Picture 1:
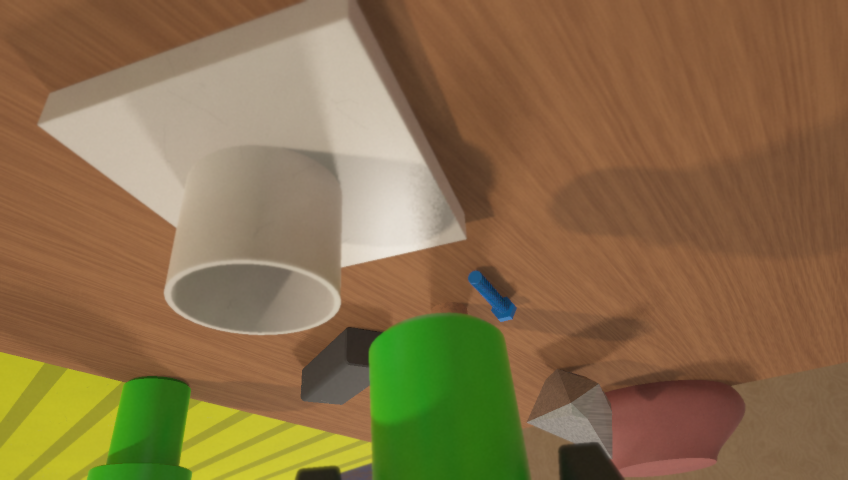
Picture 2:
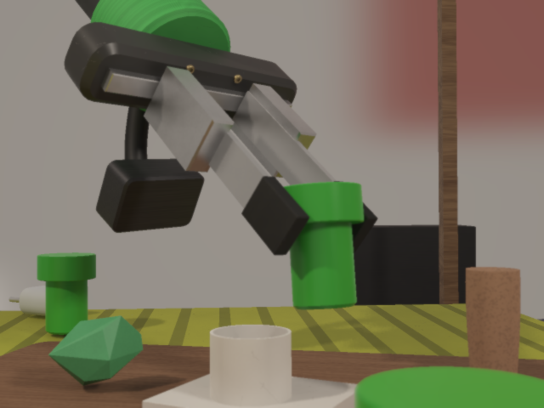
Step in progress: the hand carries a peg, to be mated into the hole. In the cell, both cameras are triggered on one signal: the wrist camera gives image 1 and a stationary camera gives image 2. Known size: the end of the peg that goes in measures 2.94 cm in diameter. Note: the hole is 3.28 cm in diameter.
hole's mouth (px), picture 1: (255, 302)
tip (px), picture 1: (436, 343)
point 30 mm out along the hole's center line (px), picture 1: (239, 452)
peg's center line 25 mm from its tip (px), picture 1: (449, 461)
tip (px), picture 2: (324, 307)
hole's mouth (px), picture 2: (250, 331)
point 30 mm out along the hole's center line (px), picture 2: (250, 262)
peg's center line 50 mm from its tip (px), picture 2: (317, 199)
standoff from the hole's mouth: 8 mm
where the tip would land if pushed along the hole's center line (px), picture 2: (324, 323)
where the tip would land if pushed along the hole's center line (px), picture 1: (434, 311)
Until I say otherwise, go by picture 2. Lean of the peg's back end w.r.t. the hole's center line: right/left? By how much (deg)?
left, 3°
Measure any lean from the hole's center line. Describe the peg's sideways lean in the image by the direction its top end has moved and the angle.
Left, 3°
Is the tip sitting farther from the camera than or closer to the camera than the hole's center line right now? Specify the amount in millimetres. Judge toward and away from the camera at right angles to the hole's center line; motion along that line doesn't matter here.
farther, 20 mm
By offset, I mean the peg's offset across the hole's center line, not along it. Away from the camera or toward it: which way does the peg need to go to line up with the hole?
toward
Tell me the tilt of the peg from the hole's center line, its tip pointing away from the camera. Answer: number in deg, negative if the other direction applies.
-5
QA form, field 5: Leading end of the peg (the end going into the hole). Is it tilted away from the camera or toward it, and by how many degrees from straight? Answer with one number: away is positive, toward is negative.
-5°
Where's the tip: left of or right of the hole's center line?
right
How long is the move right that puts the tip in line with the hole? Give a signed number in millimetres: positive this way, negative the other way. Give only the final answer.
-33
